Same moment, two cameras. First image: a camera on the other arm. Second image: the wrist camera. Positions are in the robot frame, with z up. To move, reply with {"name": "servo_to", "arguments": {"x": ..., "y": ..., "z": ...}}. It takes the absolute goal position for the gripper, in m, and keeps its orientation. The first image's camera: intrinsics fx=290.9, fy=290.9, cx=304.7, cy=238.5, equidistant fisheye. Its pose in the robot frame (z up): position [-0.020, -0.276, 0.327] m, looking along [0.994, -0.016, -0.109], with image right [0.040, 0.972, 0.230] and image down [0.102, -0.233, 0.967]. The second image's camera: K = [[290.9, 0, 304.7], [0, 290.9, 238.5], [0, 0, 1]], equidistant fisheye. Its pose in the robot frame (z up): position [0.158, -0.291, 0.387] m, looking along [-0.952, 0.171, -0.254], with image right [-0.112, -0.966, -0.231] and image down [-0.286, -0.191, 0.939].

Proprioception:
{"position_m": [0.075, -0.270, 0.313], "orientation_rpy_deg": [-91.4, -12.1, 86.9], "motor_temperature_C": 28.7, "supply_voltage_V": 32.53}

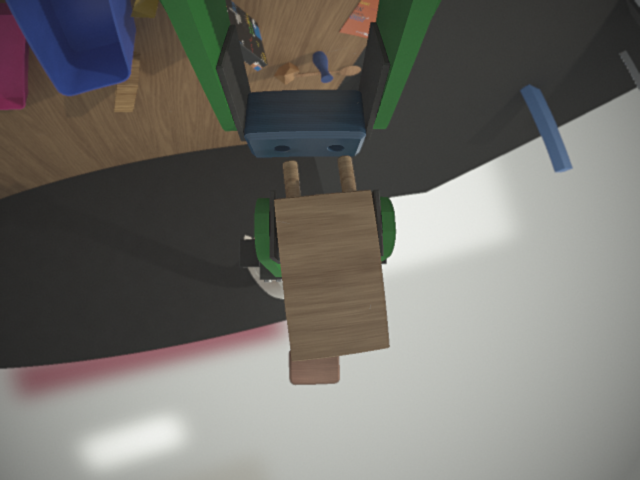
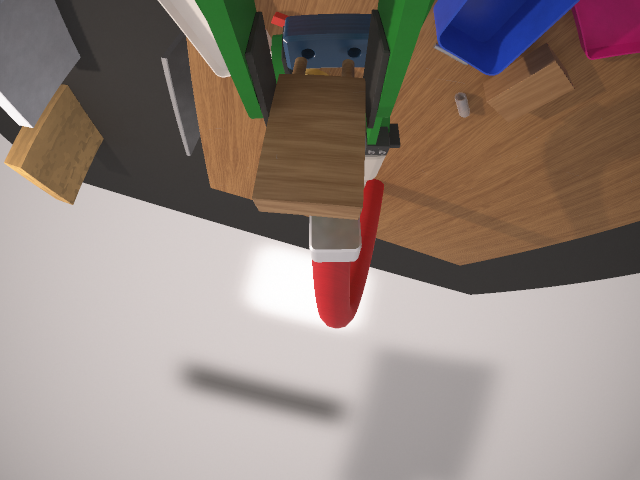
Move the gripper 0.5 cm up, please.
{"name": "servo_to", "arguments": {"x": 0.075, "y": -0.270, "z": 0.318}}

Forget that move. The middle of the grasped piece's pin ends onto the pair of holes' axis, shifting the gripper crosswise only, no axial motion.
{"name": "servo_to", "arguments": {"x": 0.076, "y": -0.273, "z": 0.312}}

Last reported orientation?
[-91.4, -12.1, 86.9]
